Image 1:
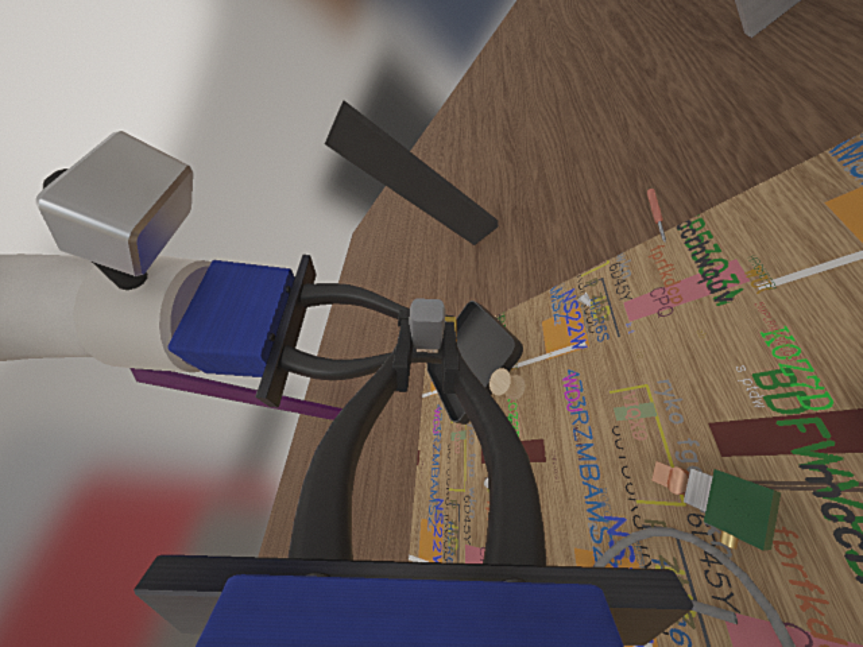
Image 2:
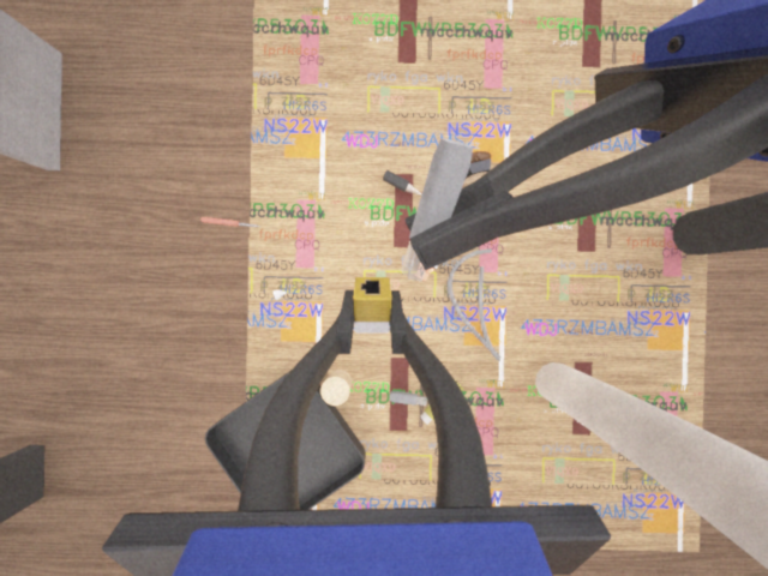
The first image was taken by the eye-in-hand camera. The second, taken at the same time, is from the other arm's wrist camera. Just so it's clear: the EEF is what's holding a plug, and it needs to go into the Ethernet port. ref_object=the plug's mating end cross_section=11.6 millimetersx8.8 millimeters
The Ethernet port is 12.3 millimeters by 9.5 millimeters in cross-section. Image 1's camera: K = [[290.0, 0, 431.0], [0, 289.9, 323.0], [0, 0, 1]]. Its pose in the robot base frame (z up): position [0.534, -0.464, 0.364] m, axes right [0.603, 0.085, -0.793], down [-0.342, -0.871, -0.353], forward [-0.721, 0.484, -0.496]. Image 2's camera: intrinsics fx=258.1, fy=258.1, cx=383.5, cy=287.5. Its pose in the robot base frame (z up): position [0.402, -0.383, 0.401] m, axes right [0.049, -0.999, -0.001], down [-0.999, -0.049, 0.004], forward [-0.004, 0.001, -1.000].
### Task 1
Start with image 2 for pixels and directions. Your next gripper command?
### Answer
Swing the plug's rear end 10° left, pivoting on its tip. Move the plug 20 mm left and 7 mm farther from the camera. Then guide it straight in.
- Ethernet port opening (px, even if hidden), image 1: (441, 329)
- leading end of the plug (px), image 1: (427, 346)
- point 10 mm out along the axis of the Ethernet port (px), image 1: (442, 321)
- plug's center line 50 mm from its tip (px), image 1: (427, 315)
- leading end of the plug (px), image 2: (413, 273)
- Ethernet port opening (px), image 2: (372, 286)
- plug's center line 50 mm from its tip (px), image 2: (451, 159)
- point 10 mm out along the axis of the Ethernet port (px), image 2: (372, 270)
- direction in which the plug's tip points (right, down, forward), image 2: [-0.21, 0.79, 0.58]
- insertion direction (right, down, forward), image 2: [-0.04, 0.81, 0.59]
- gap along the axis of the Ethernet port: 14 mm
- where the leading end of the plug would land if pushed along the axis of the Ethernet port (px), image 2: (410, 297)
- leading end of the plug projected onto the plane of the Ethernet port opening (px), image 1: (427, 356)

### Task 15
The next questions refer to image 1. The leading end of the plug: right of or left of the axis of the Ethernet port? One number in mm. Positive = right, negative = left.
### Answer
-8

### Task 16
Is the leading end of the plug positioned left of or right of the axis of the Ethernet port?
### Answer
left
